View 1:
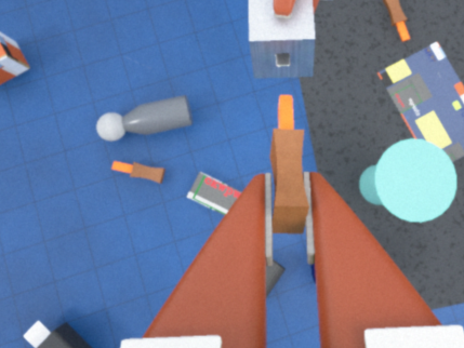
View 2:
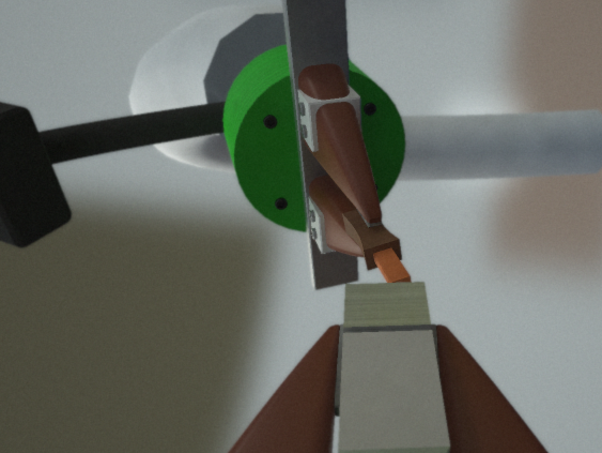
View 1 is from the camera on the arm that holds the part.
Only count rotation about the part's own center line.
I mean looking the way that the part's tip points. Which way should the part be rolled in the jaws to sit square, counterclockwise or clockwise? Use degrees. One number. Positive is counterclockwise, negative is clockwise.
7.0

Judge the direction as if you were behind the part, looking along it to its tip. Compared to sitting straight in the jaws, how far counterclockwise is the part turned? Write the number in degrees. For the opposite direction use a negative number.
-7.0

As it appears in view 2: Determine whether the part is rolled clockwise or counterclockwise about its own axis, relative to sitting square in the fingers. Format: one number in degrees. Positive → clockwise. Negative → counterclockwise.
-7.0
